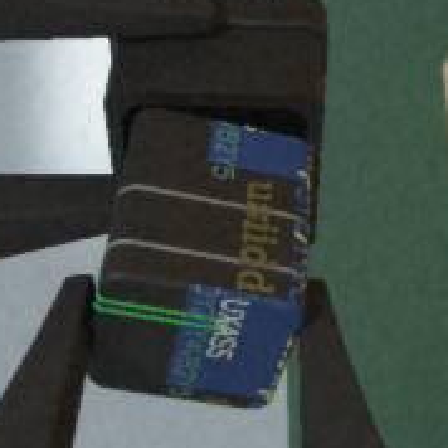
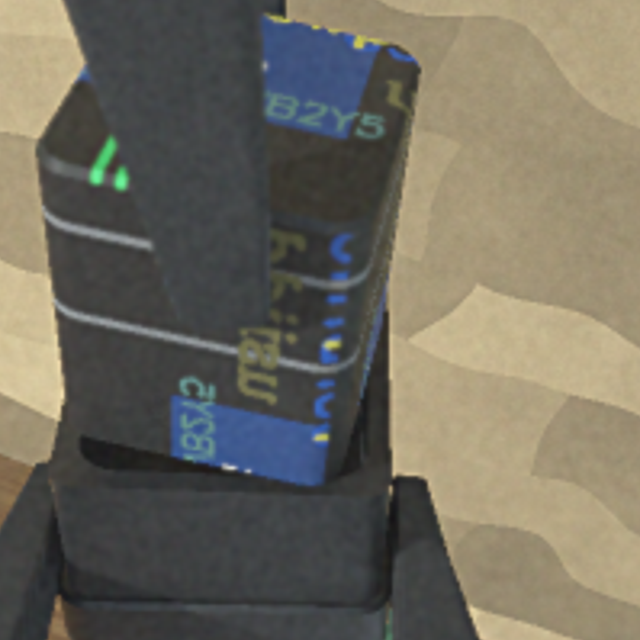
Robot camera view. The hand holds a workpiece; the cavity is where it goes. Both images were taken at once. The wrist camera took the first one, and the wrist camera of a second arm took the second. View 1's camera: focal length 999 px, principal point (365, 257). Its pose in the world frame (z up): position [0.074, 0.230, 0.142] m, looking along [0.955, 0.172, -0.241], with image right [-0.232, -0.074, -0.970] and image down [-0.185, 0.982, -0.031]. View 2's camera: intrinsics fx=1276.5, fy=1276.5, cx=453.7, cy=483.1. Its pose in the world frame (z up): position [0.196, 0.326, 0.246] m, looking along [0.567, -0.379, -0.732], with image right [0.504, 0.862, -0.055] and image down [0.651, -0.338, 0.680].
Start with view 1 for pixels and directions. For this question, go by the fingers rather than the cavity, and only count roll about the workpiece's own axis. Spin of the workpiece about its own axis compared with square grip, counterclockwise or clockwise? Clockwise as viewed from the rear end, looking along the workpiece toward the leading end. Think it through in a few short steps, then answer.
Across its leading end, its midline runs from (131, 166) to (293, 198)
Square in the fingers, that would run from (131, 177) to (295, 187)
So it's rolled about 11° clockwise
=> Clockwise
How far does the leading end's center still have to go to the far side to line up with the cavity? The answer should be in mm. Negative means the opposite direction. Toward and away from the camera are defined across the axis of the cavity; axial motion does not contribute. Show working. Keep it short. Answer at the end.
View 1: leading end at (213, 182), cavity at (216, 176)
View 2: leading end at (233, 367), cavity at (232, 373)
Let g be the gap along the axis, d the offset away from view 1's camera, and s the offset to the right in view 1
s ≈ -0.5 mm
In view 1 it looks 1.2 mm out along the axis: 0.68 g + 0.74 d = 1.2
In view 2 it looks 0.1 mm across the axis (right is positive): 0.99 d + 0.15 s = 0.1
Solving: g = 1.6 mm, d = 0.2 mm
=> -0.2
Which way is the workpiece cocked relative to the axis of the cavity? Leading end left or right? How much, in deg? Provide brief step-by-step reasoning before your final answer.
Leading end at (213, 182)
30 mm back along its center line: (196, 310)
If it were straight, that would be at (205, 305)
The difference has a component of 9.4 px left
At about 6.1 px/mm, that's 9.4 / 6.1 = 1.5 mm
Its rear end leans asin(1.5 / 30) = 3° that way, so its leading end points right
=> Right, 3°
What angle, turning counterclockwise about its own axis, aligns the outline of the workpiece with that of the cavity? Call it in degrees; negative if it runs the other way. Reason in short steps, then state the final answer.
Across its leading end, its midline runs from (131, 166) to (293, 198)
Matched to the cavity, that would run from (131, 177) to (295, 187)
So it's rolled about 11° clockwise
=> +11
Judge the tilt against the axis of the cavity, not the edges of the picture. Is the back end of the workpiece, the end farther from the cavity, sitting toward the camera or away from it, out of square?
Away from it
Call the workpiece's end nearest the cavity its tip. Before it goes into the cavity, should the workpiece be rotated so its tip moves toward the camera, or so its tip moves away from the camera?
It should be rotated so its tip moves away from the camera.
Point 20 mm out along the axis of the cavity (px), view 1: (212, 254)
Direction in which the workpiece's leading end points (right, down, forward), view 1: [0.00, -0.76, 0.65]
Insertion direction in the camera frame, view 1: [-0.06, -0.73, 0.68]
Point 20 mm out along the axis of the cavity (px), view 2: (228, 241)
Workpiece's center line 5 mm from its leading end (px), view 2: (234, 337)
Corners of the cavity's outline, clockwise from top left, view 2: (111, 279), (367, 292), (368, 479), (73, 468)
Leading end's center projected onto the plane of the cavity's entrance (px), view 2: (233, 376)
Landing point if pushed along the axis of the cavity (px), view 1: (214, 176)
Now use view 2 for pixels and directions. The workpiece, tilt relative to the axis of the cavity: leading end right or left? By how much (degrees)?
Left, 2°
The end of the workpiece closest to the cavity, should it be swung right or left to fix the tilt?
It should be swung right.
